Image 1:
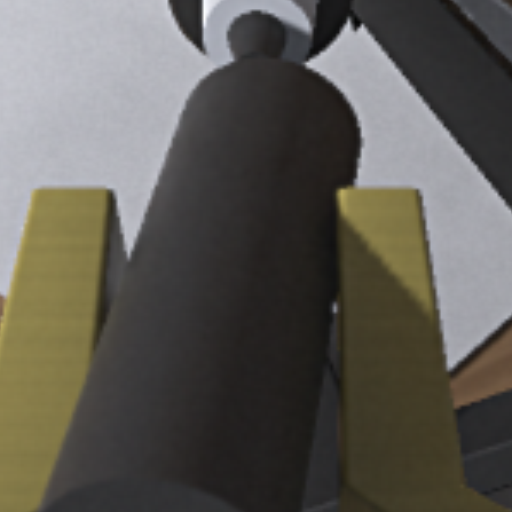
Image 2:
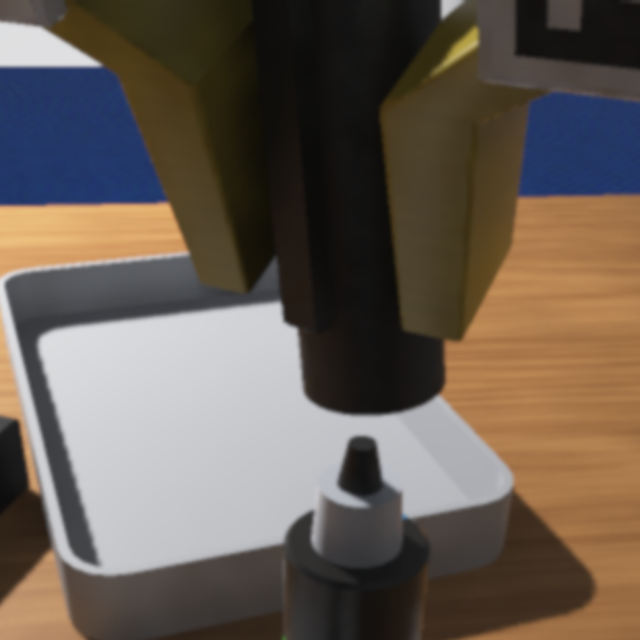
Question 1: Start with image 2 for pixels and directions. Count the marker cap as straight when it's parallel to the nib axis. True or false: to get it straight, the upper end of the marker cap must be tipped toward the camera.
True
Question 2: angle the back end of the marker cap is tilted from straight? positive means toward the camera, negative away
-3°
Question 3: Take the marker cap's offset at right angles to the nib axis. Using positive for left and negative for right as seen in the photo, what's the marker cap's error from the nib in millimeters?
-0.9 mm
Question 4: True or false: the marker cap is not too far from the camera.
True
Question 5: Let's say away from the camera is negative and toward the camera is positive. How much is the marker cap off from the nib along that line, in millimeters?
+2.0 mm
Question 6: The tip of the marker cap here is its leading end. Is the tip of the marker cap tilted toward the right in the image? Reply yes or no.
yes
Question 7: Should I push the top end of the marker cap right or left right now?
Right
